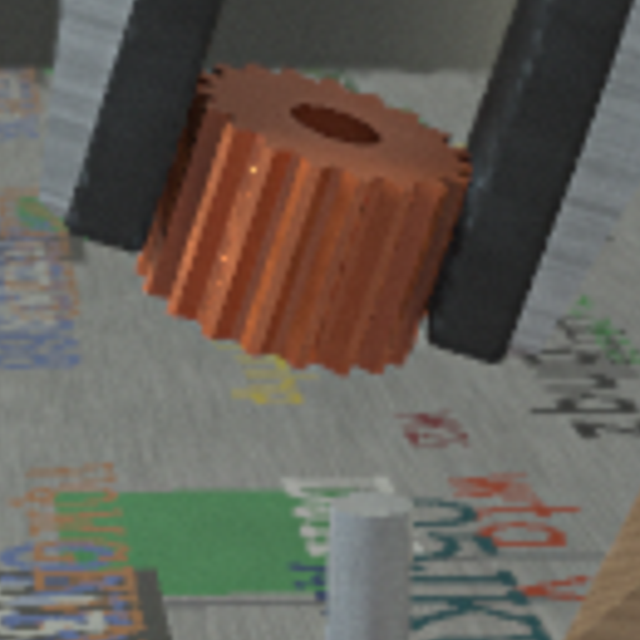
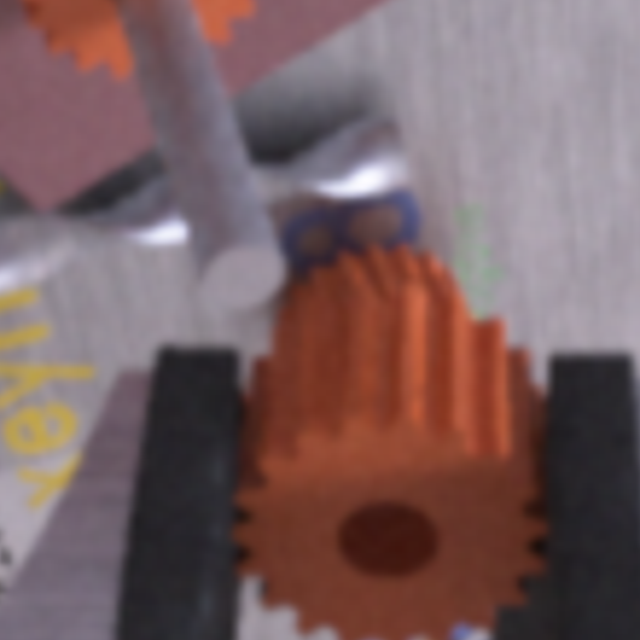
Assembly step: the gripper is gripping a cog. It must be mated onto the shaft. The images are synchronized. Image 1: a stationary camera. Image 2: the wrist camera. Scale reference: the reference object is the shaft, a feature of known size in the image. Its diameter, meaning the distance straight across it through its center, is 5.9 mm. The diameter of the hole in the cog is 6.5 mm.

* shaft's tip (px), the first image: (371, 504)
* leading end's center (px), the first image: (274, 306)
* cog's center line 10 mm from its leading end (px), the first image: (318, 175)
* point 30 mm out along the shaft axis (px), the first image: (383, 77)
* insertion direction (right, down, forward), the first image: [-0.02, 0.98, 0.22]
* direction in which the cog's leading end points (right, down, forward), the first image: [-0.30, 0.89, 0.35]
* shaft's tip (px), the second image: (243, 277)
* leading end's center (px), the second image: (393, 403)
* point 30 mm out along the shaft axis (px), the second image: (350, 605)
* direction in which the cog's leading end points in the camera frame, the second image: [0.05, -0.64, 0.76]
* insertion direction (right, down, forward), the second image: [-0.24, -0.73, 0.64]
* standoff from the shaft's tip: 14 mm
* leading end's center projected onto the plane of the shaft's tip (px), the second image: (341, 262)
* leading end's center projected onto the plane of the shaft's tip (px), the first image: (270, 500)

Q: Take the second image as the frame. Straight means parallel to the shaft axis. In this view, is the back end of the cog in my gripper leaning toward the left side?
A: Yes

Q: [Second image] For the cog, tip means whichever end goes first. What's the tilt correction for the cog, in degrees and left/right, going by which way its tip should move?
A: 14° left

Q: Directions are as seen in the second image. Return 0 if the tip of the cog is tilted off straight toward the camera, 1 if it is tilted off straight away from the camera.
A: 1

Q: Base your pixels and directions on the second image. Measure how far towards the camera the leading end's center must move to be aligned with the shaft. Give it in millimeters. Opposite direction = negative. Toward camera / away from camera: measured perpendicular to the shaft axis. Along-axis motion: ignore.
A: 2

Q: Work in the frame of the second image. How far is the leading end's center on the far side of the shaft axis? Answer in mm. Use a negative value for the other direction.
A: 2

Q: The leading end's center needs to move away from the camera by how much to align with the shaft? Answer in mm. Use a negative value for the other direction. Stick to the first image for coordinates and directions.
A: 0

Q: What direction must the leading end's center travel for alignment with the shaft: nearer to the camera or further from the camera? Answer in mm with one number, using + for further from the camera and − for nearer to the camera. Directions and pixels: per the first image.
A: 0
